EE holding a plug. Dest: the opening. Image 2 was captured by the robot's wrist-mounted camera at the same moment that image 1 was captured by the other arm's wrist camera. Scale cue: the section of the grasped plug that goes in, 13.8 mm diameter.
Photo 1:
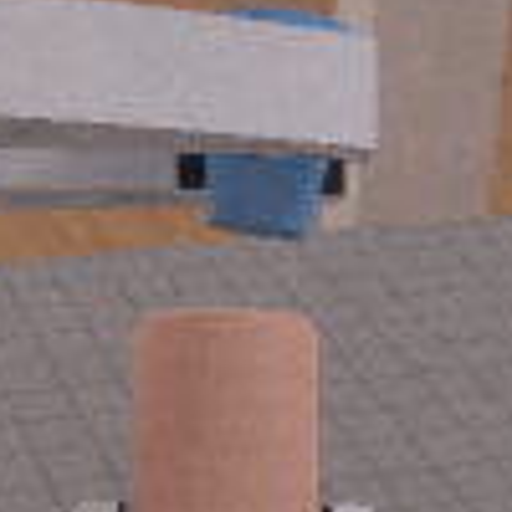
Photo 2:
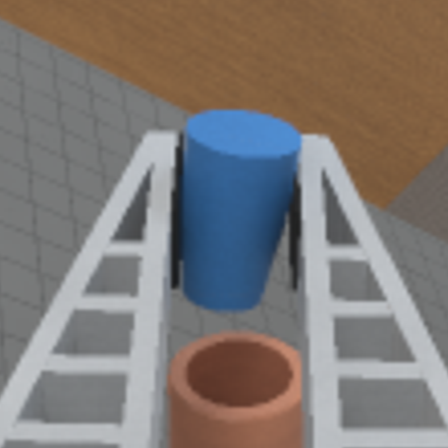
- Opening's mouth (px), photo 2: (238, 372)
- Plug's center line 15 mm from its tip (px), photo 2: (236, 189)
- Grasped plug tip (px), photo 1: (257, 230)
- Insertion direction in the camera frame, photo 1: [-0.01, 1.00, -0.02]
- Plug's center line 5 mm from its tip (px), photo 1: (263, 184)
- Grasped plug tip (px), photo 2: (222, 291)
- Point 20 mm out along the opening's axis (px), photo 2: (241, 249)
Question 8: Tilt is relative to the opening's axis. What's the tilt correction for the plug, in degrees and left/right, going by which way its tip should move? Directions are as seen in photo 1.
7° right
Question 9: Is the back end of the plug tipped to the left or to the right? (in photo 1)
right
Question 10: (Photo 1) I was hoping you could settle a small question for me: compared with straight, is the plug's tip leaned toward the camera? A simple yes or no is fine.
No
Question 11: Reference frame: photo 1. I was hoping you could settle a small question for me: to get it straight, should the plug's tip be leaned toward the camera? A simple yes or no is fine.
Yes
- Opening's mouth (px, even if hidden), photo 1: (226, 325)
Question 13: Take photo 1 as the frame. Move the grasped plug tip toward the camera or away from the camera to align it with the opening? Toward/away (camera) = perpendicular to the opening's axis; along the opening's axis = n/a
Toward
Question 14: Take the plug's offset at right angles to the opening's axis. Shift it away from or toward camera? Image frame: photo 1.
Toward
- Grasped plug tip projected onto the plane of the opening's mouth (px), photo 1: (255, 330)
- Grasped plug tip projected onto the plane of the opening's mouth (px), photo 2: (221, 357)
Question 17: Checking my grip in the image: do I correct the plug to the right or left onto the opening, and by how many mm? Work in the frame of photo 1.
Left, 3.0 mm
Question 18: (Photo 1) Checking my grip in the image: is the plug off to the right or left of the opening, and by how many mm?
Right, 3.0 mm
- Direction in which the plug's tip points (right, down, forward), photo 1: [-0.14, 0.99, 0.08]
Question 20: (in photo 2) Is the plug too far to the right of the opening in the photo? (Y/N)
N
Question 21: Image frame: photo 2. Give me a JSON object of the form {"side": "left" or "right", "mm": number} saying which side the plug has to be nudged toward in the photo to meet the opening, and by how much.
{"side": "right", "mm": 2.4}
